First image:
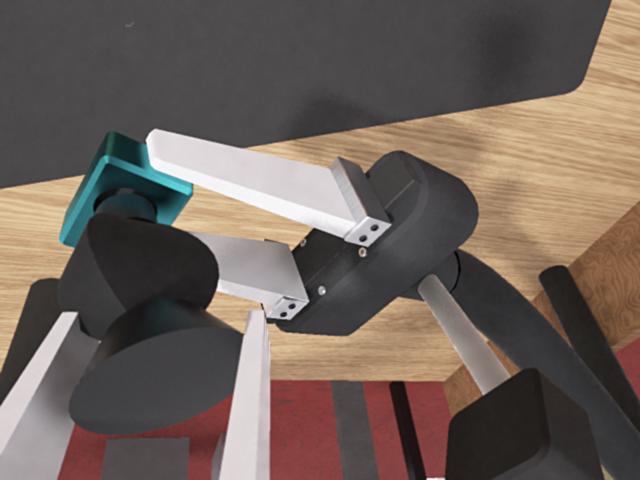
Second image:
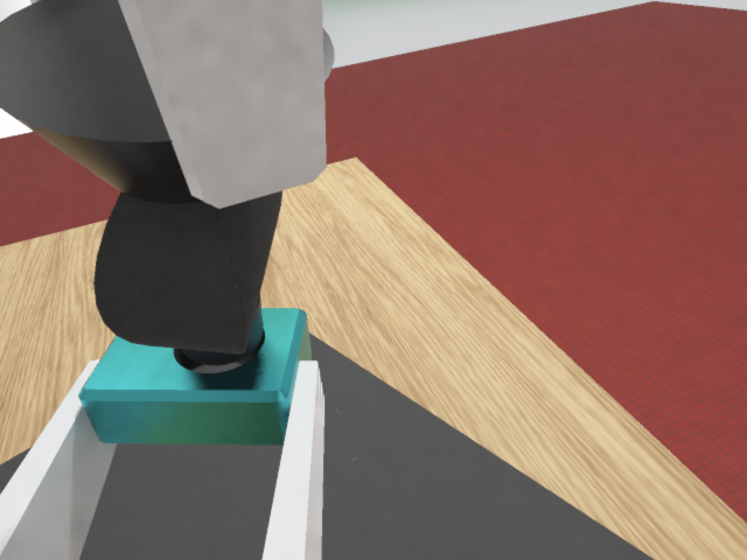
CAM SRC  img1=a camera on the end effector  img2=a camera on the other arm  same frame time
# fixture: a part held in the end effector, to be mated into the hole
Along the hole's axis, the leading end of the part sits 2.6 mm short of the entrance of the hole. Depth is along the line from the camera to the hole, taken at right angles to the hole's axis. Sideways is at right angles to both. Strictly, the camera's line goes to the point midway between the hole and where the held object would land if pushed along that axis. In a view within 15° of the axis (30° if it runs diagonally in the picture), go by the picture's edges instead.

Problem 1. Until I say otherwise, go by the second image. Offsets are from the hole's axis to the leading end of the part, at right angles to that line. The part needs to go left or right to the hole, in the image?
Left
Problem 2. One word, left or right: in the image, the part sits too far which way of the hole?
right
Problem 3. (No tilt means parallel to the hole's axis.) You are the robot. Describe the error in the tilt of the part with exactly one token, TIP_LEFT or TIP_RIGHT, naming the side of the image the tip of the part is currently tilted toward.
TIP_LEFT
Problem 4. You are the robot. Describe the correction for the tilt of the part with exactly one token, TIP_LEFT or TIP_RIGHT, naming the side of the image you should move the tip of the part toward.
TIP_RIGHT
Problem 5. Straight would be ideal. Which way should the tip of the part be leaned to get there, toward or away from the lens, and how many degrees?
Toward the lens, 15°
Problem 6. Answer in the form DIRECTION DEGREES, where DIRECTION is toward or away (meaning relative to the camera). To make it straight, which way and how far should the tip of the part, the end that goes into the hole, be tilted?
toward 15
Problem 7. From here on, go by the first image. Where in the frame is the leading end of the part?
(124, 214)
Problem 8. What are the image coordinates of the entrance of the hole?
(125, 211)
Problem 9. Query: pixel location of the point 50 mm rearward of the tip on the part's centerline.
(154, 324)
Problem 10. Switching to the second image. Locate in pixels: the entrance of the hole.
(219, 341)
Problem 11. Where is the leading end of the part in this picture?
(220, 332)
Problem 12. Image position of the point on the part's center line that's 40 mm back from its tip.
(196, 204)
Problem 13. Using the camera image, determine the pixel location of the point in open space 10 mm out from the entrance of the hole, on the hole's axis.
(211, 309)
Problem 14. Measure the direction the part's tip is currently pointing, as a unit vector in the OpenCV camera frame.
[-0.09, 0.67, 0.74]
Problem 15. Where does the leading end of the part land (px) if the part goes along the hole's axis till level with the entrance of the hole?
(222, 340)
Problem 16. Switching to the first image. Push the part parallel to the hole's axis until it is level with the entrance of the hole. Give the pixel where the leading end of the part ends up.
(125, 209)
